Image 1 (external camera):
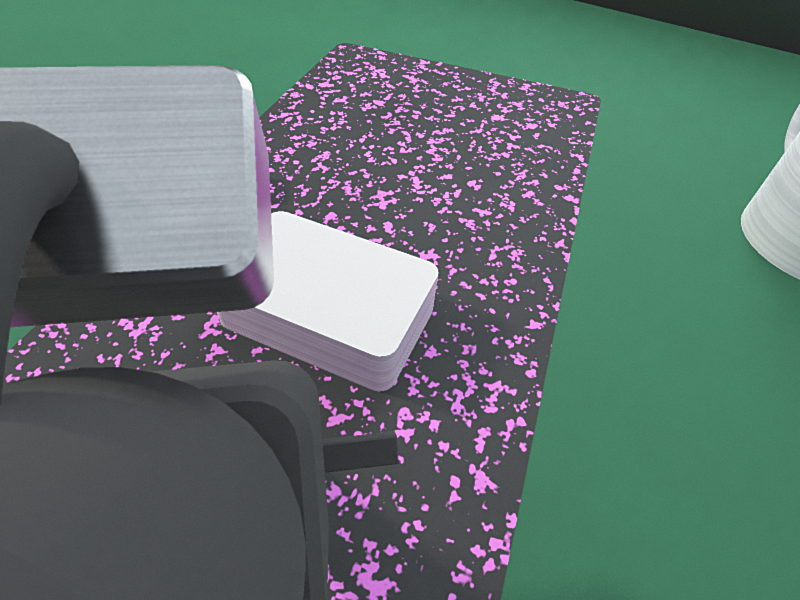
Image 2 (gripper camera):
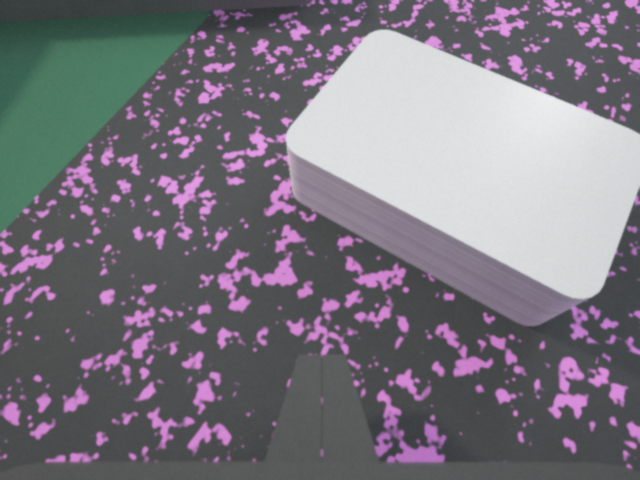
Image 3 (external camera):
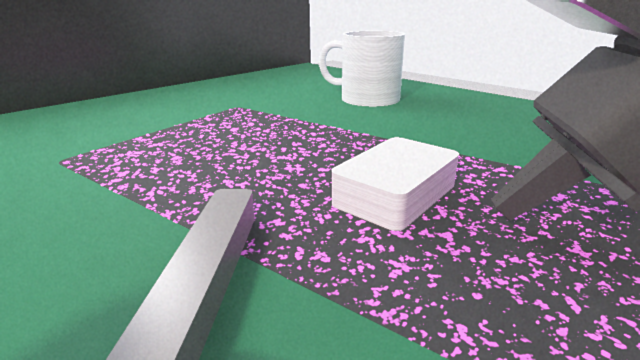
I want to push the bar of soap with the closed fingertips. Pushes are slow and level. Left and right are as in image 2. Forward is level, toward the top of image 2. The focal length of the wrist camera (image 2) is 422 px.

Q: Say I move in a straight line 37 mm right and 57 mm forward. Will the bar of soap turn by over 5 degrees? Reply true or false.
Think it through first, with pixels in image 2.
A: The push goes from (321, 377) to (439, 187).
In image 2, it goes mostly up.
The center of mass is at (452, 169).
The push's line passes through the center of mass.
Pushing up, through the center of mass, slides it with almost no turn.
Answer: false

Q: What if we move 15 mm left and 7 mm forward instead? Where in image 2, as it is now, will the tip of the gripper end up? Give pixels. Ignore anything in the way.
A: (266, 350)
